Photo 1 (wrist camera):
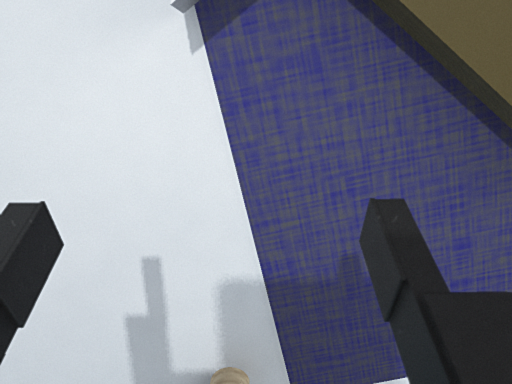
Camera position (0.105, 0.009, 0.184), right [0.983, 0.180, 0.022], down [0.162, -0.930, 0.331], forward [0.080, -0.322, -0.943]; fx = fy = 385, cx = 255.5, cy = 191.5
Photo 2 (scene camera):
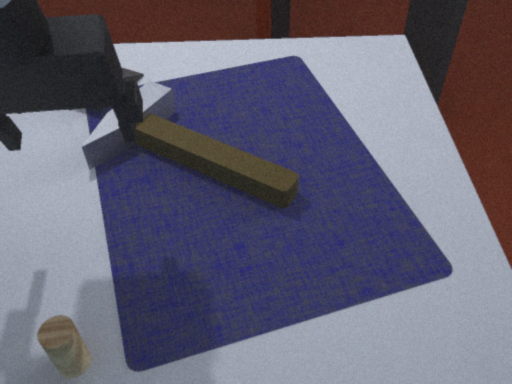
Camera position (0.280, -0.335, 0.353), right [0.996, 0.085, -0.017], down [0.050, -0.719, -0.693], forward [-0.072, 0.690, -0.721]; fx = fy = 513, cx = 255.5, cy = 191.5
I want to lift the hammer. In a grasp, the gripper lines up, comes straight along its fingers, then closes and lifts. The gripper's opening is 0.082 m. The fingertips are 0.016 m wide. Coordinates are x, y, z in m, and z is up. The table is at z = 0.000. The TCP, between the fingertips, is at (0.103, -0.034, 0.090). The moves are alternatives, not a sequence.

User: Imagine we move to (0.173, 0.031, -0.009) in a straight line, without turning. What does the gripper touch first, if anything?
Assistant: The hammer

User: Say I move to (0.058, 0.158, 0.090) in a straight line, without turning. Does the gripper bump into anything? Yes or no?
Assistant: No

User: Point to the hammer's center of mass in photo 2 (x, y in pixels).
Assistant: (140, 122)

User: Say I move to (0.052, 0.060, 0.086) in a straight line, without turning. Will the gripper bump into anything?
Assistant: No

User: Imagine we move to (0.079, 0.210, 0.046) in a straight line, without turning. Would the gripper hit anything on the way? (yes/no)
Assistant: no
